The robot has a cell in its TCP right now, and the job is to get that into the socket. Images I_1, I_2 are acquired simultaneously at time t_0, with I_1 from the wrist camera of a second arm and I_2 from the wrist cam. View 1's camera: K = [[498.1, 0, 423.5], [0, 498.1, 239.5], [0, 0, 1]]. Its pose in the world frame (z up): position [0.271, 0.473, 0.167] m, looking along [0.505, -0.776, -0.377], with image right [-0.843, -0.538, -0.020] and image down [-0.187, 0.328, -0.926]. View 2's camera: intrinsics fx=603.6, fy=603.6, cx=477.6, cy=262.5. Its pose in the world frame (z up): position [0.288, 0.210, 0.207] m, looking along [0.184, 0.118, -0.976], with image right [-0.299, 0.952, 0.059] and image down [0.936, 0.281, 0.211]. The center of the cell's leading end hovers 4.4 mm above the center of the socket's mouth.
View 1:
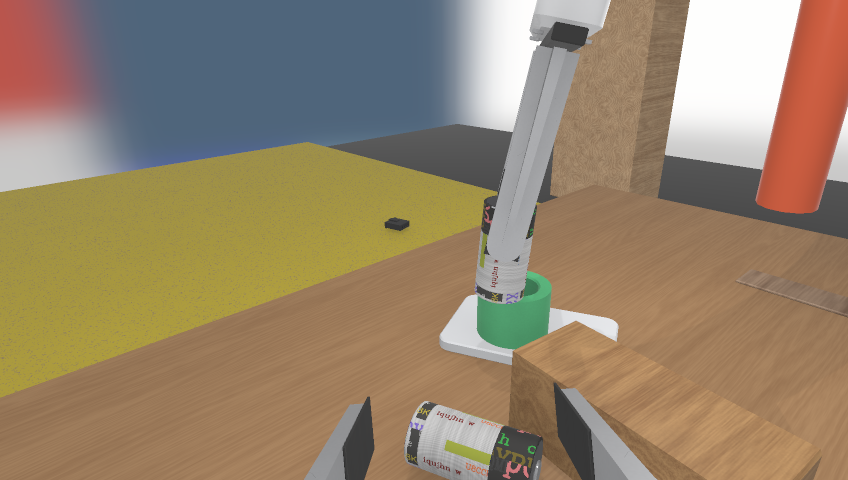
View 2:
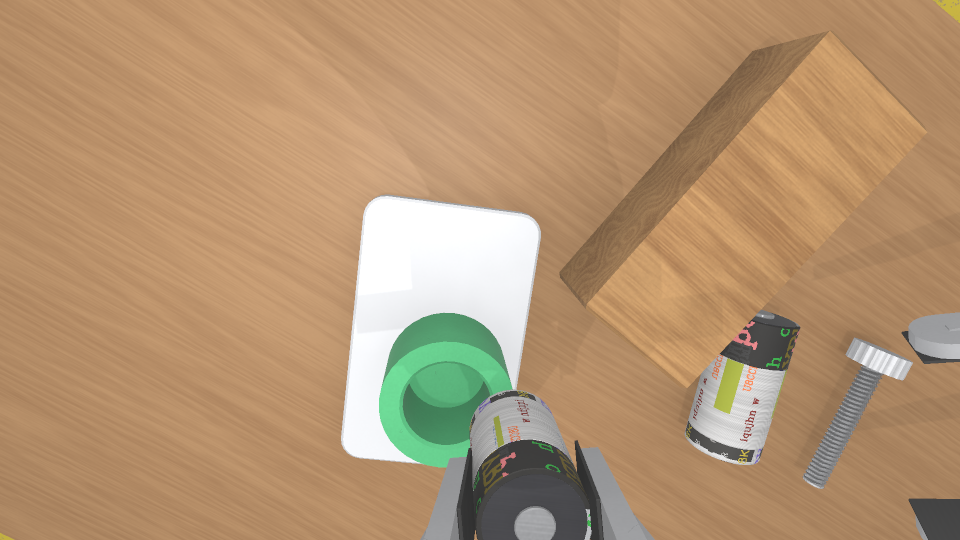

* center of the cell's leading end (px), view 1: [498, 292]
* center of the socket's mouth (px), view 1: [514, 284]
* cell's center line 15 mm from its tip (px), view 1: [502, 266]
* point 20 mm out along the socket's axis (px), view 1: [516, 252]
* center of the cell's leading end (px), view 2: [512, 430]
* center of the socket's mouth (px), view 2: [447, 406]
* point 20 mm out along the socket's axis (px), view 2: [447, 438]
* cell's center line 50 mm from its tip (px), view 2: [534, 524]
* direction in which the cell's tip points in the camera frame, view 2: [-0.04, -0.14, 0.99]
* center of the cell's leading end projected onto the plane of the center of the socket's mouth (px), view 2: [510, 423]
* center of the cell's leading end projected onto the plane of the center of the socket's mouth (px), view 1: [498, 299]
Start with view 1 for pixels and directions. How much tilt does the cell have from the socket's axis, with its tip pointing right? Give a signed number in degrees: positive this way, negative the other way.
-4
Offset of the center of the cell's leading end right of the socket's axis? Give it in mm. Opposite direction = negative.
-8.1
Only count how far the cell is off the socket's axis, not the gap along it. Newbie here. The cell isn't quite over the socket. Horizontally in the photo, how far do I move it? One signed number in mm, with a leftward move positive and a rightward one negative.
-8.1 mm
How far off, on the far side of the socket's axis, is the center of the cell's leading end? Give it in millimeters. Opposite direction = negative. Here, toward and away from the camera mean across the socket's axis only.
-18.9
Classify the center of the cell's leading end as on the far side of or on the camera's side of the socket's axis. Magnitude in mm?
camera's side, 18.9 mm
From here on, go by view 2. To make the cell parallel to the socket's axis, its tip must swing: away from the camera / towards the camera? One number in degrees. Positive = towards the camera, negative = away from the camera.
4
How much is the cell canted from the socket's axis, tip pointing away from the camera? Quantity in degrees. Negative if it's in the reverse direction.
4
